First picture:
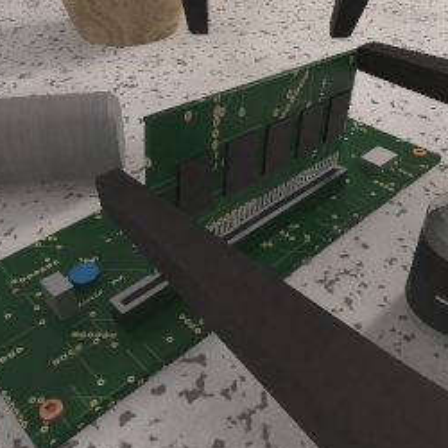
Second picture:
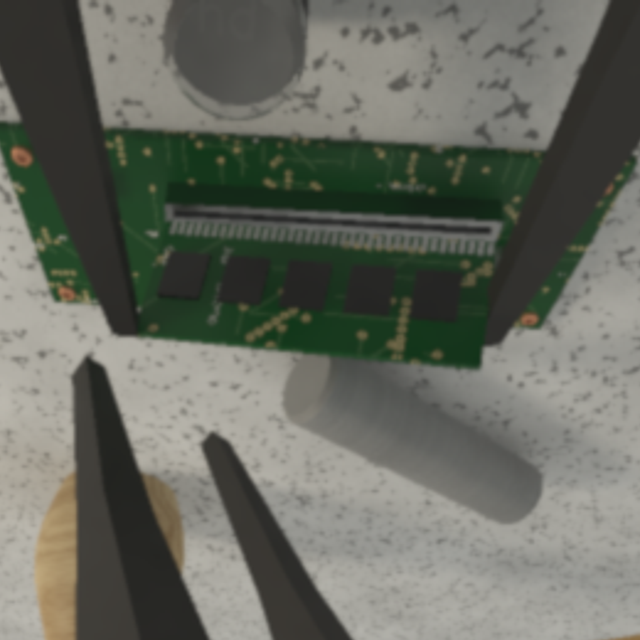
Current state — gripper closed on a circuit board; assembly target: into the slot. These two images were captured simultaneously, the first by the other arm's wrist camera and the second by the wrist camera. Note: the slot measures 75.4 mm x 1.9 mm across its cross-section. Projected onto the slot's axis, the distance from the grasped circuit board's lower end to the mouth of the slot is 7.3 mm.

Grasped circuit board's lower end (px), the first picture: (262,206)
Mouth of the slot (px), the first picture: (245,225)
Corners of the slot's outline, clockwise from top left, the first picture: (124,297), (331,168), (336,171), (129,301)
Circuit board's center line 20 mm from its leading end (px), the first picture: (270,129)
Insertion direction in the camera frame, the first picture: [0.01, 0.79, 0.62]
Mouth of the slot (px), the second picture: (332,222)
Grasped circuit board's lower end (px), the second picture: (325,232)
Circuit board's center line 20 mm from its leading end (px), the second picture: (310,304)
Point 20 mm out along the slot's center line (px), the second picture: (330,289)
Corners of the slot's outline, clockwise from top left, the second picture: (178,210), (487,227), (485,234), (178,217)
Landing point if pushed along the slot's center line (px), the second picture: (326,208)
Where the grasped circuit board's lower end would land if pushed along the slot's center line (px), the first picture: (261,229)
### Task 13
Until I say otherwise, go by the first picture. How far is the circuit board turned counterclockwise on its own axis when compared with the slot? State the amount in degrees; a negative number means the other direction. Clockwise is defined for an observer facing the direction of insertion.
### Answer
7
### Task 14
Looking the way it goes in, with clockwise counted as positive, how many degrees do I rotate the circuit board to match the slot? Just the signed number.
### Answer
+7
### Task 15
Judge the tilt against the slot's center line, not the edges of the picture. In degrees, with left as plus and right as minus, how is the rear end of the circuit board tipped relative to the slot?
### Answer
-4°
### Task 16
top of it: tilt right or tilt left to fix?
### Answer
left
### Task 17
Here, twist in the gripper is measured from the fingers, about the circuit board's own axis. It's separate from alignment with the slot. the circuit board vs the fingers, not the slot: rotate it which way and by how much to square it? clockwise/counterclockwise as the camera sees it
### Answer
clockwise, 8°
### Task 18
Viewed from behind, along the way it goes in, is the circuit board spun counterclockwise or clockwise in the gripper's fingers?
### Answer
counterclockwise
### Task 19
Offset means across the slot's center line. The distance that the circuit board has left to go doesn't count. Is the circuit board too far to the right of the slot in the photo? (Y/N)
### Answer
Y
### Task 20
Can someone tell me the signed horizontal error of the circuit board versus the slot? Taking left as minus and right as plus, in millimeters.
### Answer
+4.0 mm
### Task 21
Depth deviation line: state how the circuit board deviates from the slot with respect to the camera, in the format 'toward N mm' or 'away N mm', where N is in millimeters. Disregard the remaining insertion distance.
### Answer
toward 1.4 mm
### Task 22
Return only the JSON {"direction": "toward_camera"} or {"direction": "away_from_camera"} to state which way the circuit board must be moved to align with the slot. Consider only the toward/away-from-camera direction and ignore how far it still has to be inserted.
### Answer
{"direction": "away_from_camera"}
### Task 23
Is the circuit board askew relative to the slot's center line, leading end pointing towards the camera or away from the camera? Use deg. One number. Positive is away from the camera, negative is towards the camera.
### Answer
-8
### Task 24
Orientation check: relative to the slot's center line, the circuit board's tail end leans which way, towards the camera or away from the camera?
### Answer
Away
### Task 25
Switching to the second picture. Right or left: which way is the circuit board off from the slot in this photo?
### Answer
It's off to the left.
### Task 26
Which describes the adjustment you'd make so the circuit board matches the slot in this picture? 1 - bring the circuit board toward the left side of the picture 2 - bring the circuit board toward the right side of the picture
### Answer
2
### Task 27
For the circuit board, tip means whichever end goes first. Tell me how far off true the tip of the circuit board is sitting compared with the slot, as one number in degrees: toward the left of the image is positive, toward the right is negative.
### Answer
-8°
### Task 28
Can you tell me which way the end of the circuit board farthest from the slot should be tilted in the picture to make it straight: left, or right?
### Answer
Right
